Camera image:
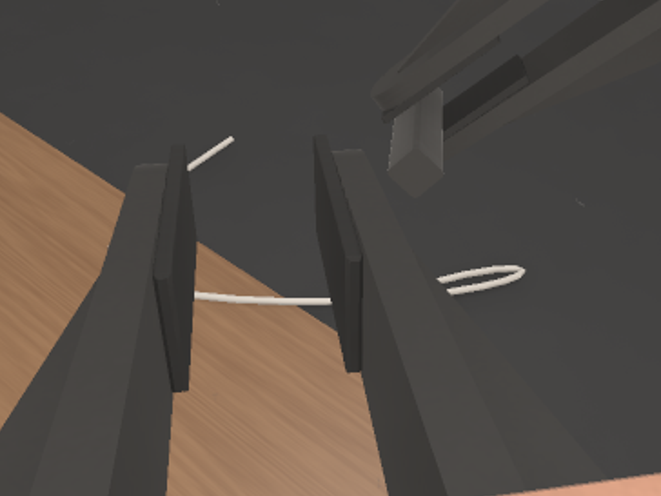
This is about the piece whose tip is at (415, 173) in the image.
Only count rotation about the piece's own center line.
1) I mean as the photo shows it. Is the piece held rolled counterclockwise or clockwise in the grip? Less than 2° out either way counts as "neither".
Counterclockwise
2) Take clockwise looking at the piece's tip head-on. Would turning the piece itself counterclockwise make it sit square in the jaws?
No
